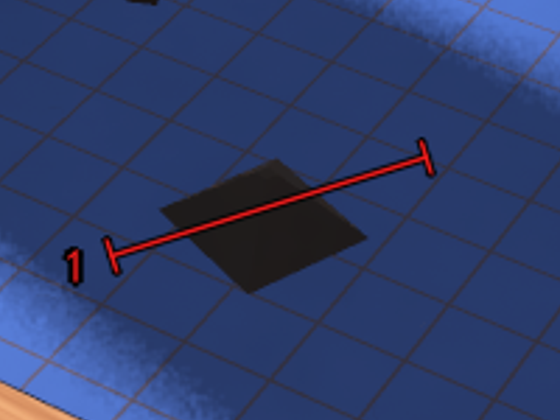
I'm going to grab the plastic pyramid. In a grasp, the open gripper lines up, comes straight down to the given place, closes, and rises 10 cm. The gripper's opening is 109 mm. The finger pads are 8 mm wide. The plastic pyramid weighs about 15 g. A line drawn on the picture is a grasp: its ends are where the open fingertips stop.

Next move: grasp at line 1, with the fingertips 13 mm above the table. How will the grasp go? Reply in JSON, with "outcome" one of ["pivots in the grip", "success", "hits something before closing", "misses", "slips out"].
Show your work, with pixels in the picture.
Open fingertips: (111, 255) and (426, 157)
Way in: clear.
The fingers overlap it by 8 mm from their tips.
They meet a corner or a slope.
That's too steep for friction to hold.
Answer: {"outcome": "slips out"}
